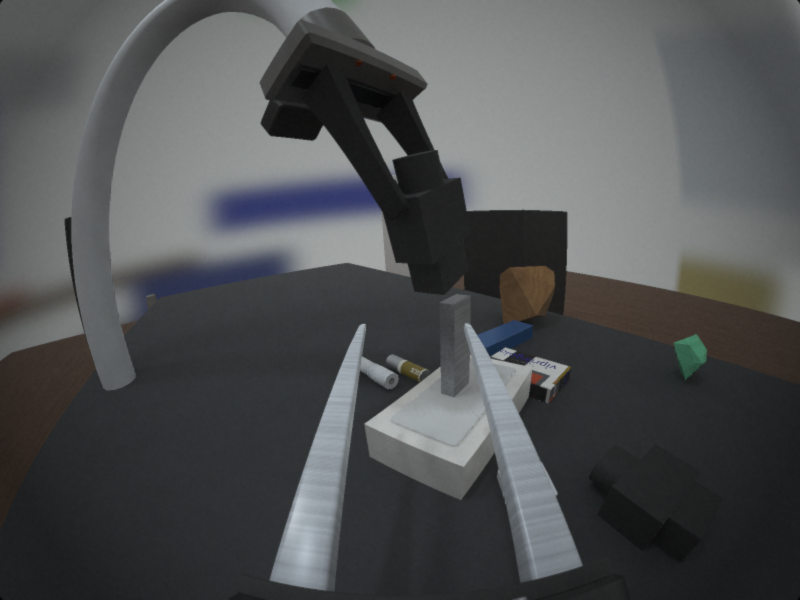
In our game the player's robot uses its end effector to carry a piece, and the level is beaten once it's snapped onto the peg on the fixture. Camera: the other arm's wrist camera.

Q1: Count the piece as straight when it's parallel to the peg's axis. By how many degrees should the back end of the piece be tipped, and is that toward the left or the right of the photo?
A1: 8°, toward the right.
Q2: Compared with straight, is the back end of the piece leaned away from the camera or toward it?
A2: Toward the camera
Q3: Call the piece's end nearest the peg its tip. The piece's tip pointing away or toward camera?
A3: away
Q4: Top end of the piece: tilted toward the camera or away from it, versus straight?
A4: Toward
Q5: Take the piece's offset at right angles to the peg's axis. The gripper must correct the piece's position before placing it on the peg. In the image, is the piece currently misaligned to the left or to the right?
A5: To the left
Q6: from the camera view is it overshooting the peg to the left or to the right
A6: to the left
